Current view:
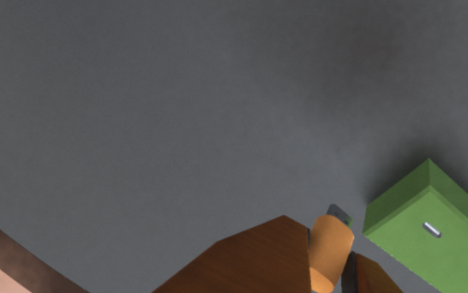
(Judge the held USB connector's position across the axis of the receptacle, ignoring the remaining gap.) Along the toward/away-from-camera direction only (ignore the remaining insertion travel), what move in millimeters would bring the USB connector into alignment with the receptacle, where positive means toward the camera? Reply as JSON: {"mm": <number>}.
{"mm": -13}
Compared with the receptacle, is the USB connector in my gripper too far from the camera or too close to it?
It's too close to the camera.
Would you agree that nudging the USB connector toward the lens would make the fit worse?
Yes
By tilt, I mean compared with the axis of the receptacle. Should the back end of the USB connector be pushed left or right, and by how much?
Right, 6°
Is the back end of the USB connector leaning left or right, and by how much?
Left, 6°
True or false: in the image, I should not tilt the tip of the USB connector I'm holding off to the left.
False
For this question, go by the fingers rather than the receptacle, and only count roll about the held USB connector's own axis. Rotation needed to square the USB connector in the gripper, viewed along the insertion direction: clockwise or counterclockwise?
Counterclockwise
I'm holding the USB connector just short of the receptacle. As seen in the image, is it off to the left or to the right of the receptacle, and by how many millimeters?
To the left, 27 mm
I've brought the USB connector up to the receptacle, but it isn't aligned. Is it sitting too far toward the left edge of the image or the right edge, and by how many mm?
The left edge, 27 mm
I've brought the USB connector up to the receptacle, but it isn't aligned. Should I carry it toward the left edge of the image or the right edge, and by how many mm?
The right edge, 27 mm
